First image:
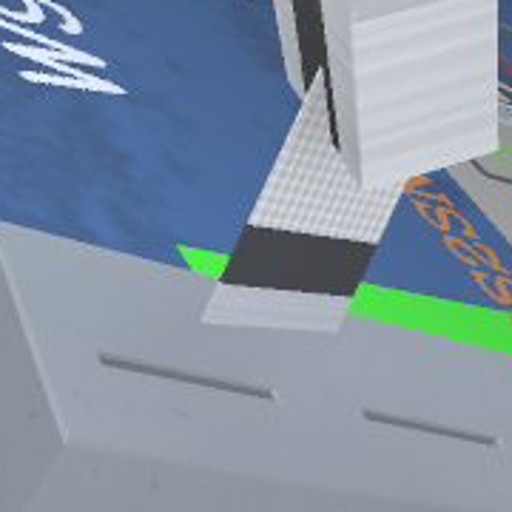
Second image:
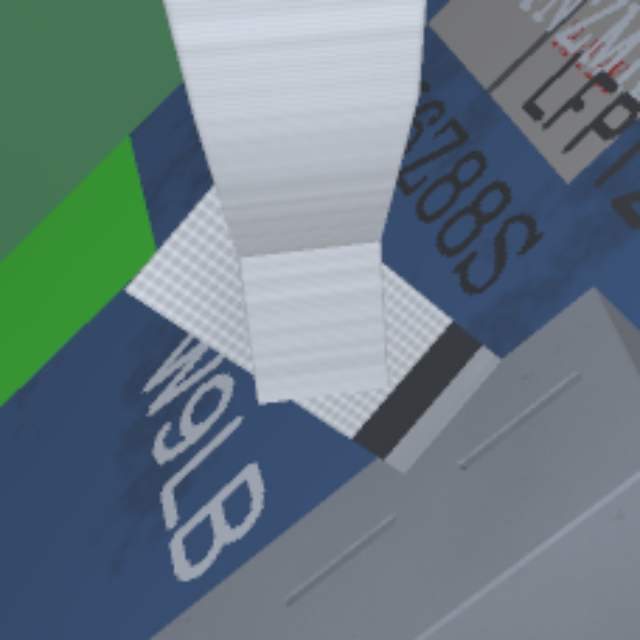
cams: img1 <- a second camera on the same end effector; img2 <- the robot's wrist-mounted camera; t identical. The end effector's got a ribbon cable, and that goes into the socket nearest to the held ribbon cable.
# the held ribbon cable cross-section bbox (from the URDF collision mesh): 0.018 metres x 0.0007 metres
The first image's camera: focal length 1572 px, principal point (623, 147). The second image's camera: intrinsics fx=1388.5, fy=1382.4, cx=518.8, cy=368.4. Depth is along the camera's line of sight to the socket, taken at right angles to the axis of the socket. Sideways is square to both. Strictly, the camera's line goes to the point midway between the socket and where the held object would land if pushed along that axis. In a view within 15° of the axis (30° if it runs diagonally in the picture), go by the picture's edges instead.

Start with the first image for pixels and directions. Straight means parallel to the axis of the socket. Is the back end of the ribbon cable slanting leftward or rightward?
It slants leftward.
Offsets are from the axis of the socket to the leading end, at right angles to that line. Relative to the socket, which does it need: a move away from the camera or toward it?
toward
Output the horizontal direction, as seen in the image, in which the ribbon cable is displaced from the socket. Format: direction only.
right
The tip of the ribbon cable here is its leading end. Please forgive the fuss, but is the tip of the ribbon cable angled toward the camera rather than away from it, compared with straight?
Yes
